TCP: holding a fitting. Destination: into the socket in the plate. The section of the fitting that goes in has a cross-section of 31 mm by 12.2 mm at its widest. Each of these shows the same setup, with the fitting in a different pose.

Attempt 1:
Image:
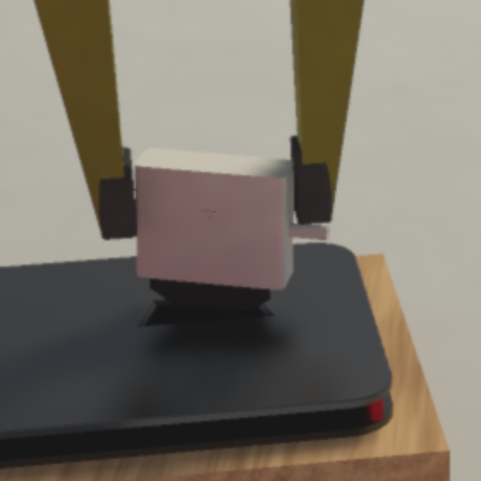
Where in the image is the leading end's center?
(215, 300)

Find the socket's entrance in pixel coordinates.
(204, 308)

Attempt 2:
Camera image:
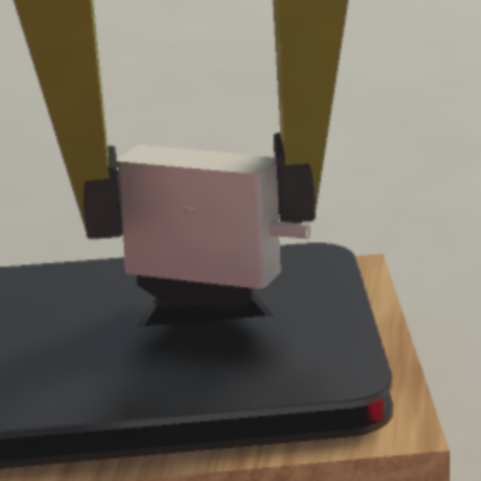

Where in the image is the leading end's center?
(204, 300)

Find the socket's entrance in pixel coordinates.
(204, 308)

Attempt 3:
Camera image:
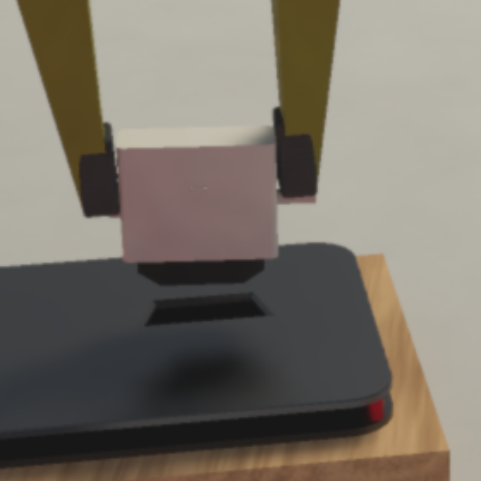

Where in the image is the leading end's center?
(202, 278)

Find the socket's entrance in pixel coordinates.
(204, 308)

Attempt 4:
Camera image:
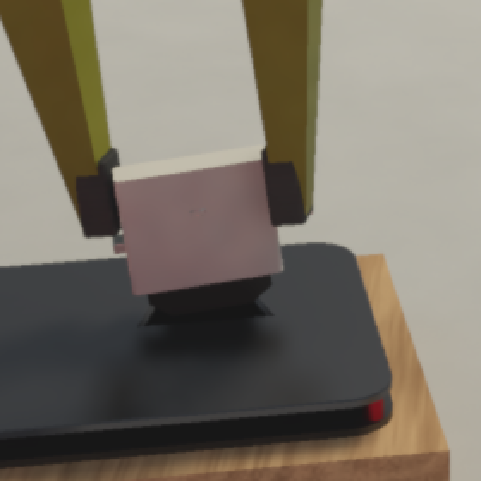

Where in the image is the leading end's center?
(211, 303)

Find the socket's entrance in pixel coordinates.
(204, 308)
